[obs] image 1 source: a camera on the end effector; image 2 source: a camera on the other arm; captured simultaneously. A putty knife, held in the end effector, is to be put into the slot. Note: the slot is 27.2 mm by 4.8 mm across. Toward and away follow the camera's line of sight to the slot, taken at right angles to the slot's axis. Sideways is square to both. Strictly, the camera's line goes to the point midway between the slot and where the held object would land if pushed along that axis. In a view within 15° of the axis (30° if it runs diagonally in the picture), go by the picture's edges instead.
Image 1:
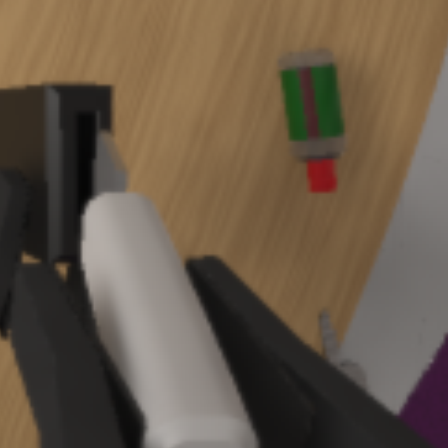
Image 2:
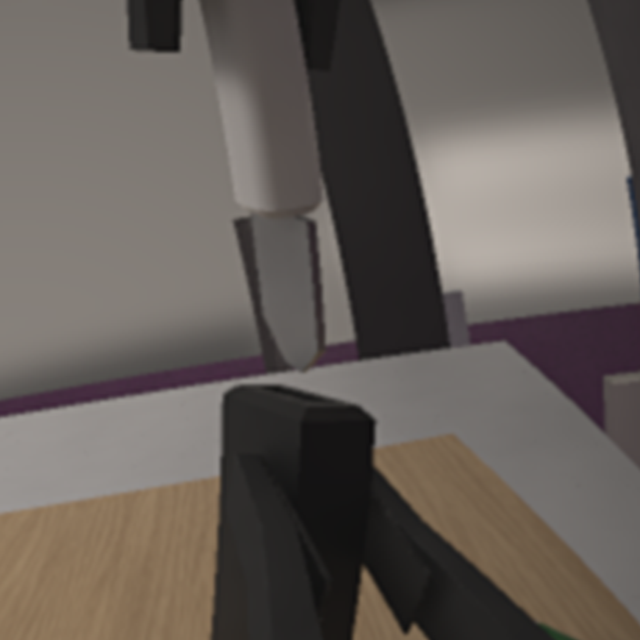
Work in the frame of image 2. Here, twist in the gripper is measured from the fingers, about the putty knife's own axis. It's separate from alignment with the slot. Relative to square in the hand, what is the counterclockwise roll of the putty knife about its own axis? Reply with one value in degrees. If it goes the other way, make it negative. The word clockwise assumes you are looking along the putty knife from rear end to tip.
3
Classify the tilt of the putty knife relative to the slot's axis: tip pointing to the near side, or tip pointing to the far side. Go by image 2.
far side
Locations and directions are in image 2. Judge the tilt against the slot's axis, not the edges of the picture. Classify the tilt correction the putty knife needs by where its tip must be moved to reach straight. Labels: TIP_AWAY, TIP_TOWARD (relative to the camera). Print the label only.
TIP_TOWARD
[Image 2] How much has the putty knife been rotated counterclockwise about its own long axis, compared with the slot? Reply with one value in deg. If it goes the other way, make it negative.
1
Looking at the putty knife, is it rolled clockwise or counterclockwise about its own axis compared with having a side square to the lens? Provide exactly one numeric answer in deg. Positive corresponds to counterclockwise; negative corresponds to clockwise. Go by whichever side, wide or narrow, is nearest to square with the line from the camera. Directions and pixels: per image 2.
26
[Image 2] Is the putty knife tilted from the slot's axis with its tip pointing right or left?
right
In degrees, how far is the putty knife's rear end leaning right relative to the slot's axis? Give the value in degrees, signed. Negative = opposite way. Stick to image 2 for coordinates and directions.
-5
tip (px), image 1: [96, 174]
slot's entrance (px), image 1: [87, 172]
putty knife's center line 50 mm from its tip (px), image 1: [131, 270]
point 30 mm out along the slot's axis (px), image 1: [141, 181]
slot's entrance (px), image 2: [294, 393]
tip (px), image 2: [295, 366]
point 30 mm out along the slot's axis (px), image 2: [295, 249]
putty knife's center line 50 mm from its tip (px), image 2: [268, 125]
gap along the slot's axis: 5.6 mm
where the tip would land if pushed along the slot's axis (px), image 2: [294, 393]
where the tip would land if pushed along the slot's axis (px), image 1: [87, 172]
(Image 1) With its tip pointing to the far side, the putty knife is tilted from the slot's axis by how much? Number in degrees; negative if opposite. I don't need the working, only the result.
11
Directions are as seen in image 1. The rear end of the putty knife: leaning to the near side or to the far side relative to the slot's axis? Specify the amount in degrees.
near side, 11°
